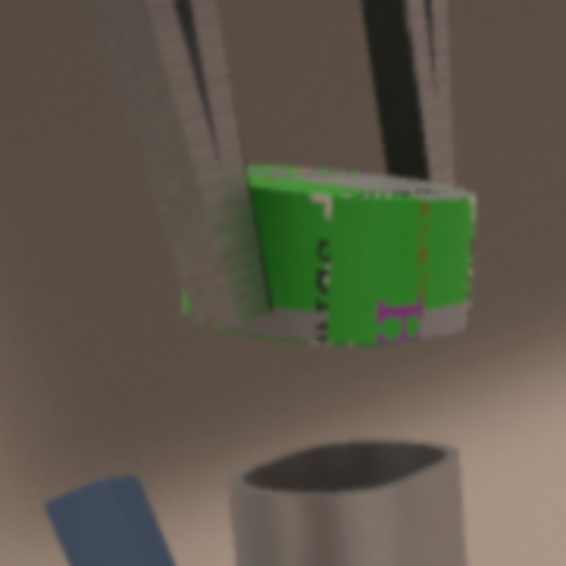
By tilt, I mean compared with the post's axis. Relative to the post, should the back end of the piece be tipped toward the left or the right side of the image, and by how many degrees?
Toward the left side, 6.5 degrees

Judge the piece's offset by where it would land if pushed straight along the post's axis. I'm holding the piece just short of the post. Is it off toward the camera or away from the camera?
It's off away from the camera.
